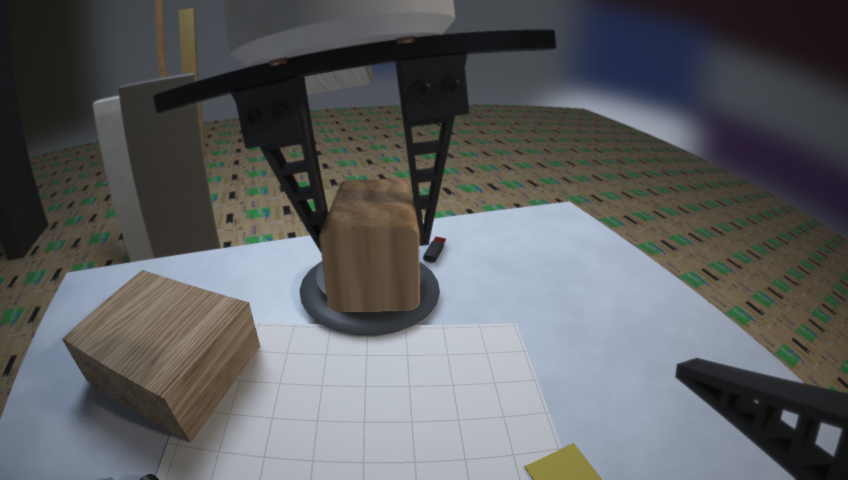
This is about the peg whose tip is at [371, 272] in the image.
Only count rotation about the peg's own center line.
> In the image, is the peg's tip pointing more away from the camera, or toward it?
toward
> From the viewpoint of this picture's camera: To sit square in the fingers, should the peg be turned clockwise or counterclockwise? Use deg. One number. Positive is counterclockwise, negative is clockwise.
6.8
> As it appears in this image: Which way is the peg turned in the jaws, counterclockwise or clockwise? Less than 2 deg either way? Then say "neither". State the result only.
clockwise
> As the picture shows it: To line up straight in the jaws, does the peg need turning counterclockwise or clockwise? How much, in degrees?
counterclockwise, 6.8 deg
